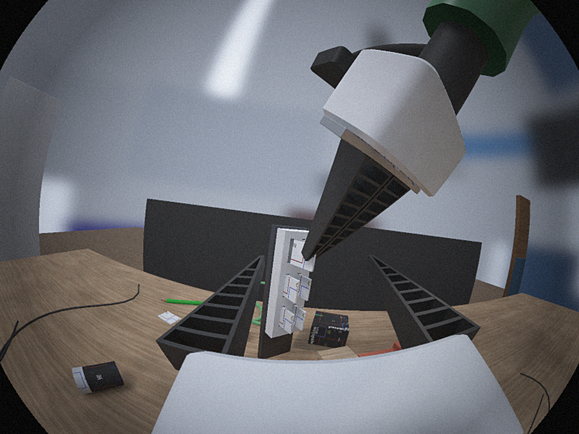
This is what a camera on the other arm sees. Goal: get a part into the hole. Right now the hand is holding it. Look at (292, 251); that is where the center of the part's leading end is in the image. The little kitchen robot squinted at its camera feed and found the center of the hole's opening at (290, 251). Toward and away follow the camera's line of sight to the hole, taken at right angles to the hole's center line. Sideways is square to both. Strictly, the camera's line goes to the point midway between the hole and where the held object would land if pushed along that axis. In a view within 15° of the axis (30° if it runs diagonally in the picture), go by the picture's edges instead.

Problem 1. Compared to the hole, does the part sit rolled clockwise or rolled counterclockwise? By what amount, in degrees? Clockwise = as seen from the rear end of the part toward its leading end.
clockwise, 3°
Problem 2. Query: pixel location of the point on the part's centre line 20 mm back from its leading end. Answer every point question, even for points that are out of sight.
(305, 256)
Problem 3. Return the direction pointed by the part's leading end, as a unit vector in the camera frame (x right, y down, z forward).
[-0.59, -0.06, 0.81]
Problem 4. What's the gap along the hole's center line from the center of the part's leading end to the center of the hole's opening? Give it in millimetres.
3 mm
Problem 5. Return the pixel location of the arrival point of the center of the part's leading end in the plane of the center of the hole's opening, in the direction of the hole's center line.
(290, 251)
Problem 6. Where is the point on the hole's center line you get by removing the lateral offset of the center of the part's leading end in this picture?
(292, 251)
